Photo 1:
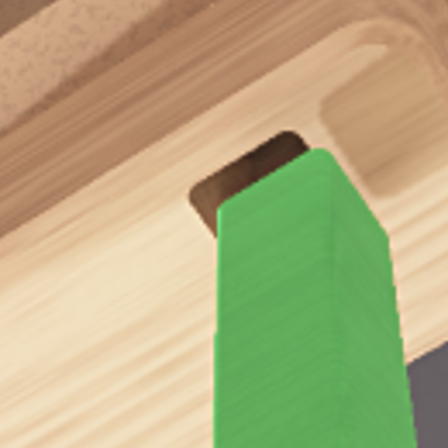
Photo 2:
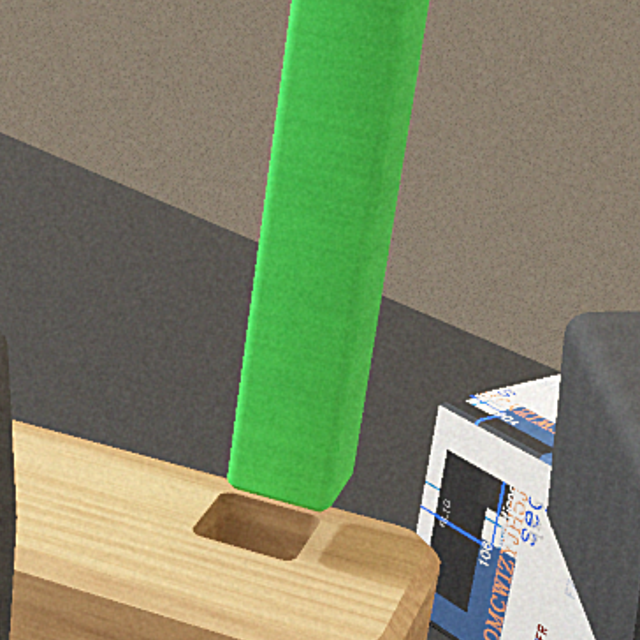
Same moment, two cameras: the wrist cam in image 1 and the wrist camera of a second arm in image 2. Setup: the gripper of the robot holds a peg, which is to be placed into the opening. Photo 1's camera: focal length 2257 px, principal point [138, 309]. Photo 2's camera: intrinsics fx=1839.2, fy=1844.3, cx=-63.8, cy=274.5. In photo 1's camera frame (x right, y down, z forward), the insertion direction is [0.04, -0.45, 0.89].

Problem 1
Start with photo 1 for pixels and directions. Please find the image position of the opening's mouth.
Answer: [273, 209]
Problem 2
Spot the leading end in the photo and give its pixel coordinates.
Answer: [303, 222]
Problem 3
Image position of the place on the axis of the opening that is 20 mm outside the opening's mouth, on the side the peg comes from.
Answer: [275, 299]
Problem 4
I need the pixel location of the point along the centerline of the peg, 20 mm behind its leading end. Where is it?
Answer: [308, 317]
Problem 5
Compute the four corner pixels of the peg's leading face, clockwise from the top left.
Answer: [224, 208], [320, 150], [381, 237], [286, 293]
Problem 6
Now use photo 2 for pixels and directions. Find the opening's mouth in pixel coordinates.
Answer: [256, 525]
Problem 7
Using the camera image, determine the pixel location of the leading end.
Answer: [289, 482]
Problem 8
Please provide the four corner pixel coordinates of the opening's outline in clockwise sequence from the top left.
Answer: [222, 489], [323, 517], [293, 563], [188, 533]
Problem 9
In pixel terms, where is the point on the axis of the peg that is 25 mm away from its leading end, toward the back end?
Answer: [318, 290]
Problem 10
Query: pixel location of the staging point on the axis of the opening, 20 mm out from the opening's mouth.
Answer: [277, 377]
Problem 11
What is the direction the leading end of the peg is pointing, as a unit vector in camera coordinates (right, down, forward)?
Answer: [-0.06, 0.93, 0.37]
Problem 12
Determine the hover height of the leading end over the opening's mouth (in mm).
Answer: 7
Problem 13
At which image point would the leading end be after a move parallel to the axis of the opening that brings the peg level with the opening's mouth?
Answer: [282, 532]
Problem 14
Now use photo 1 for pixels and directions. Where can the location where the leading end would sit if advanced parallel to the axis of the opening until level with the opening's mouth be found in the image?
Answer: [301, 193]
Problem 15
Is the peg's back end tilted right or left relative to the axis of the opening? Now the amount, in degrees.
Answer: 0 degrees
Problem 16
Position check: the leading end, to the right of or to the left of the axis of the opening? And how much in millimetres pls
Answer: 3 mm right
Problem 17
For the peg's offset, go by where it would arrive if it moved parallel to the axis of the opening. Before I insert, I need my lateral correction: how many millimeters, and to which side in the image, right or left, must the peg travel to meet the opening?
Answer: 3 mm, left
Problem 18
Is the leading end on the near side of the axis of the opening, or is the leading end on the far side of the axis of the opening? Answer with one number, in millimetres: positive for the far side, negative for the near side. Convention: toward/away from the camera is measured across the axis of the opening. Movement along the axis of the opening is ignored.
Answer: -2
